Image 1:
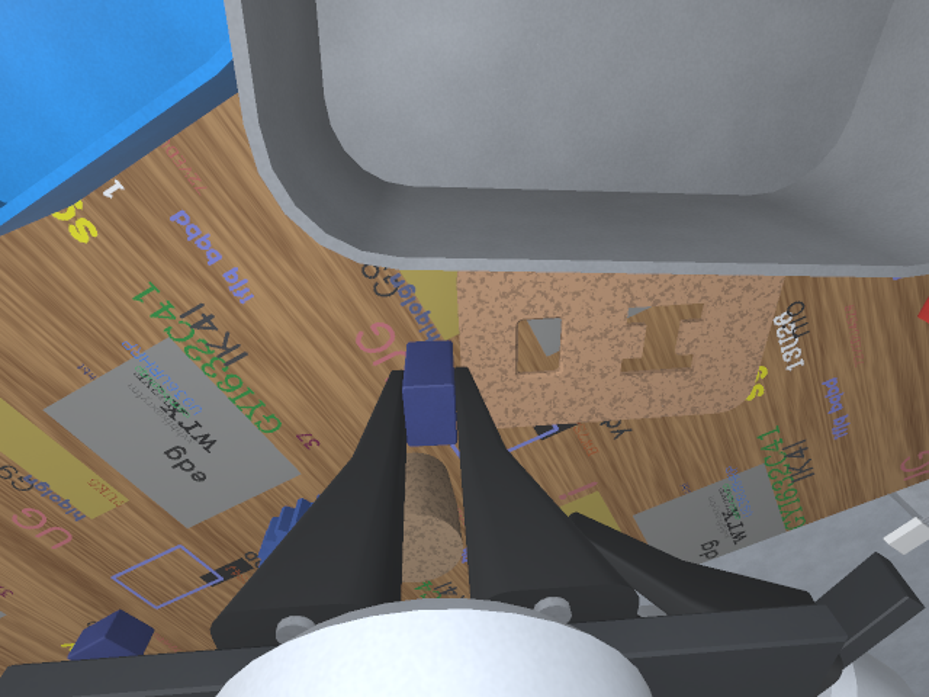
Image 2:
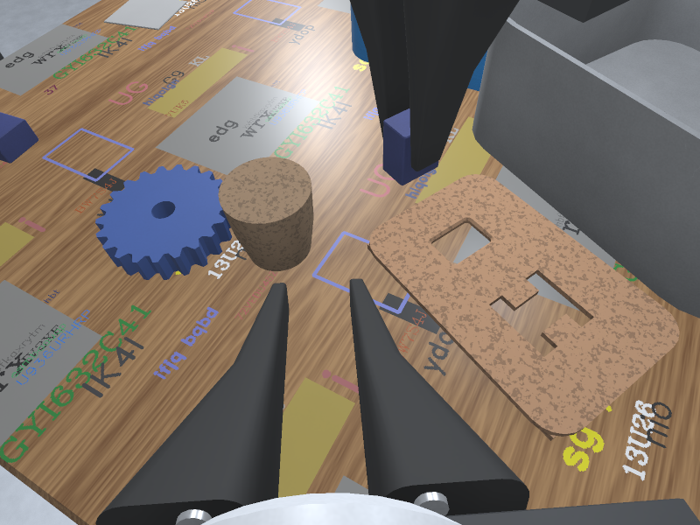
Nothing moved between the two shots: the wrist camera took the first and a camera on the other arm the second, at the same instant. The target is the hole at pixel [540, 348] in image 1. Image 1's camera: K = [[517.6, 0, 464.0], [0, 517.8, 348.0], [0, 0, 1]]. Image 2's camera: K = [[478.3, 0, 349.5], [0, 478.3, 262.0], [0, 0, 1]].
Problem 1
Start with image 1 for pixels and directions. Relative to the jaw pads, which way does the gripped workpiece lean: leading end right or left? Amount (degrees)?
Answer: right, 1°

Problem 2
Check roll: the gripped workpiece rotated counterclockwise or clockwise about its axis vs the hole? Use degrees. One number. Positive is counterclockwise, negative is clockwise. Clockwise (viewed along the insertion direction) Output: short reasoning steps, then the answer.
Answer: Across its leading end, its midline runs from (410, 369) to (452, 367)
Matched to the hole, that would run from (410, 370) to (452, 367)
So it's rolled about 1° clockwise
=> -1

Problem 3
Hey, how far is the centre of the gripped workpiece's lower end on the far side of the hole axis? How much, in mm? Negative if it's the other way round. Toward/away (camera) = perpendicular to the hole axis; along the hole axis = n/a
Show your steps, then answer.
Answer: Image 1: leading end at (431, 368), hole at (540, 348)
Image 2: leading end at (410, 167), hole at (461, 240)
Let g be the gap along the axis, d the offset away from image 1's camera, and s the offset to the right in image 1
s ≈ -36.1 mm
In image 1 it looks -5.6 mm out along the axis: 0.53 g + 0.83 d + 0.16 s = -5.6
In image 2 it looks 26.1 mm out along the axis: 0.64 g - 0.67 d - 0.37 s = 26.1
Solving: g = 12.1 mm, d = -7.5 mm
=> -7.5
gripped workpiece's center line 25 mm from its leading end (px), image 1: (430, 417)
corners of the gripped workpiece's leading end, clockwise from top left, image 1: (407, 342), (451, 340), (453, 393), (412, 395)
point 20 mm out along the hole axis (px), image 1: (552, 381)
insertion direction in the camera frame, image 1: [-0.06, -0.50, 0.87]
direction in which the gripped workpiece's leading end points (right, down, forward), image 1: [-0.05, -0.49, 0.87]
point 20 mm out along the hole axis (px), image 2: (469, 207)
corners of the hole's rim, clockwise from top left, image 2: (430, 241), (467, 217), (493, 239), (454, 264)
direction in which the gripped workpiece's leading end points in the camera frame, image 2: [0.04, 0.60, 0.80]
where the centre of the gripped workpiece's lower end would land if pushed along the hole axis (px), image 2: (408, 187)
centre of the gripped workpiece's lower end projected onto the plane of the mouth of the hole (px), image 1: (431, 349)

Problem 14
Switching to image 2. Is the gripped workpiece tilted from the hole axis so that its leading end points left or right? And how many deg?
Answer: 0°
